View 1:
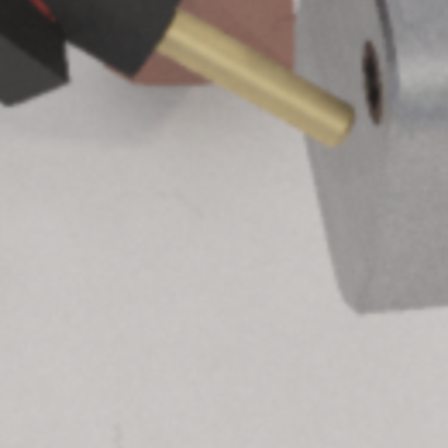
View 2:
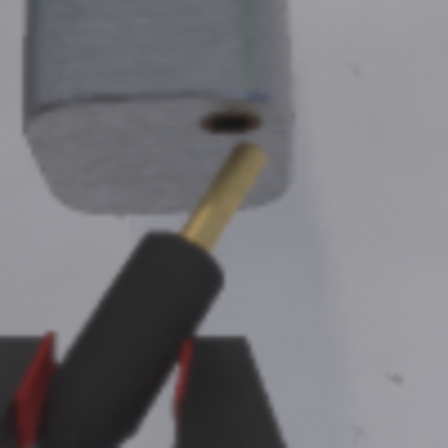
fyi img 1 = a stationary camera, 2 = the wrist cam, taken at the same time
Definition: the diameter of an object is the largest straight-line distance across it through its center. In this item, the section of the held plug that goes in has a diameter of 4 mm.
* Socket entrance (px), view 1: x=372, y=82
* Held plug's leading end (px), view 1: x=347, y=130
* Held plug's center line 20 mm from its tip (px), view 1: x=139, y=13
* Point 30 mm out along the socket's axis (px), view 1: x=16, y=113
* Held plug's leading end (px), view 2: x=252, y=150
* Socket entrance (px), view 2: x=230, y=123
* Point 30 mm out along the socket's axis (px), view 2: x=241, y=383
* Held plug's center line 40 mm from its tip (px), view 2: x=81, y=423
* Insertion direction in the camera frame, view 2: [-0.05, -0.95, 0.31]
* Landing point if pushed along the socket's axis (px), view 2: x=251, y=132
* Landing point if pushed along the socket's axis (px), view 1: x=374, y=127
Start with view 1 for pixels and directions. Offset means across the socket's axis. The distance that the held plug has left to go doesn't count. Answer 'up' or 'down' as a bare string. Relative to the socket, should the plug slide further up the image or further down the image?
up
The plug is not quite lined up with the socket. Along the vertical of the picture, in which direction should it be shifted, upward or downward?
Upward
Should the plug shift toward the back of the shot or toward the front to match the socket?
Toward the front
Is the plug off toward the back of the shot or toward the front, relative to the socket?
Toward the back
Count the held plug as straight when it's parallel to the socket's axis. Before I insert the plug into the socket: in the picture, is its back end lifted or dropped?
Lifted
